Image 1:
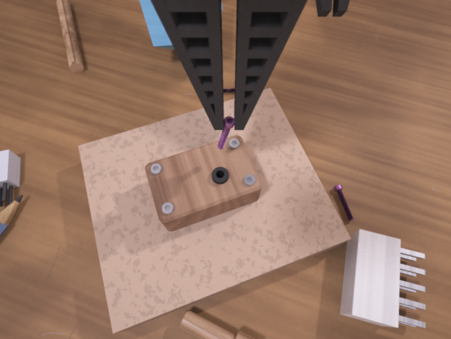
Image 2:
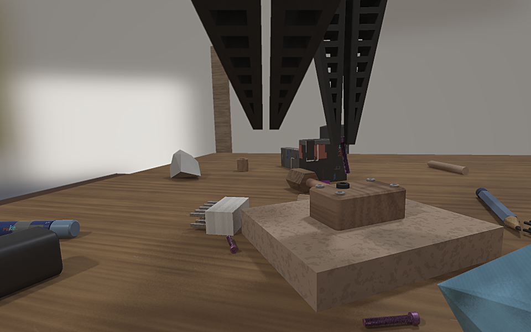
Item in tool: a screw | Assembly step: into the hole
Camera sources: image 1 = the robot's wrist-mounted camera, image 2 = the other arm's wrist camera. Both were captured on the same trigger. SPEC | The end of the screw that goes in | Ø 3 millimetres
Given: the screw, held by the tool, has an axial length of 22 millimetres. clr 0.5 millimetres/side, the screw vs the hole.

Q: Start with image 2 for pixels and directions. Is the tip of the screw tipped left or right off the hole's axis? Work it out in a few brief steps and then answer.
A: Tip at (347, 173)
20 mm back along its center line: (341, 139)
If it were straight, that would be at (348, 139)
The difference has a component of 6.6 px left
At about 1.79 px/mm, that's 6.6 / 1.79 = 3.7 mm
Its back end leans asin(3.7 / 20) = 11° that way, so its tip points right
Answer: right

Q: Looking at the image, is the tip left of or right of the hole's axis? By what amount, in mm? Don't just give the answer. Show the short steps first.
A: Tip at (347, 173), hole at (342, 183)
Gap along the axis ≈ 8.2 mm
Pushed straight in, it lands at (347, 186)
Its miss has a component of 4.6 px right
Scale that way ≈ 1.7 px/mm
Offset = 4.6 / 1.7 = 2.7 mm
Answer: right, 2.7 mm

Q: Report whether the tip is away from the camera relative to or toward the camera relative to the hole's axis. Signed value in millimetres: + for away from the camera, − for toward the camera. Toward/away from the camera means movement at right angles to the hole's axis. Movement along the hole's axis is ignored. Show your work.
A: Image 2: tip at (347, 173), hole at (342, 183)
Image 1: tip at (220, 146), hole at (220, 174)
Let g be the gap along the axis, d the offset away from image 2's camera, and s the offset to the right in image 2
s ≈ 2.7 mm
In image 2 it looks 6.0 mm out along the axis: 0.98 g + 0.21 d = 6.0
In image 1 it looks 12.6 mm out along the axis: 0.4 g - 0.86 d + 0.32 s = 12.6
Solving: g = 8.2 mm, d = -9.8 mm
Answer: -9.8
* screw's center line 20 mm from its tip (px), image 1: (228, 122)
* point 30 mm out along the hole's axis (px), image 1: (218, 142)
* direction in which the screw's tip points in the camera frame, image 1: [-0.20, 0.43, 0.88]
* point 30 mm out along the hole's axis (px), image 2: (343, 135)
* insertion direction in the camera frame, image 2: [0.03, 0.99, 0.16]
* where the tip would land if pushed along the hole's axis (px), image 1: (220, 154)
